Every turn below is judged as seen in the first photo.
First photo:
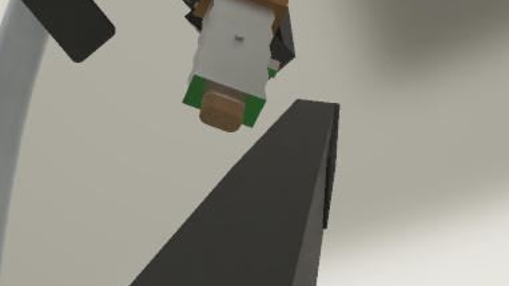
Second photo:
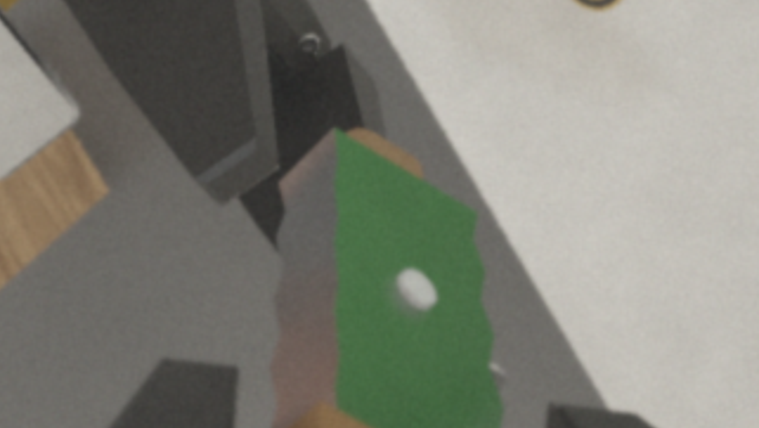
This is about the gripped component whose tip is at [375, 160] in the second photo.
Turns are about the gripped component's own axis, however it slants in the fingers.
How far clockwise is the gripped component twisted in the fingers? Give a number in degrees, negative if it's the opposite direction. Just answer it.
-32
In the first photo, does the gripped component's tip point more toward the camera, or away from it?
Toward
